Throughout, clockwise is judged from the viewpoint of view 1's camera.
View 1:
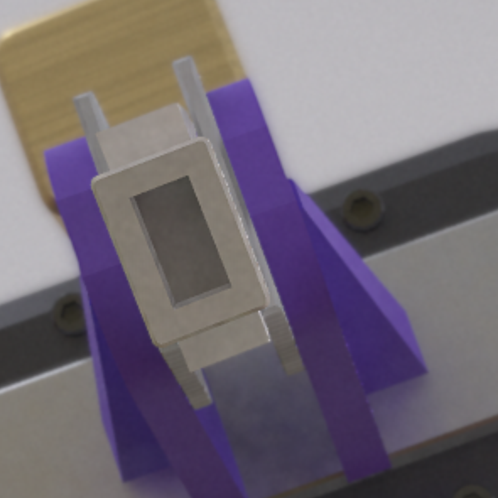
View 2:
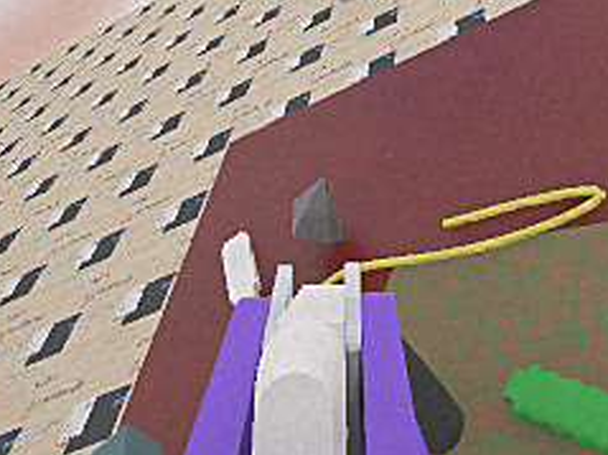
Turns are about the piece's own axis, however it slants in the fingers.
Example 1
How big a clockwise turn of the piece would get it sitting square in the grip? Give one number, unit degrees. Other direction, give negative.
+1.4

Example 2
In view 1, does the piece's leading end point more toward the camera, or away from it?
Toward
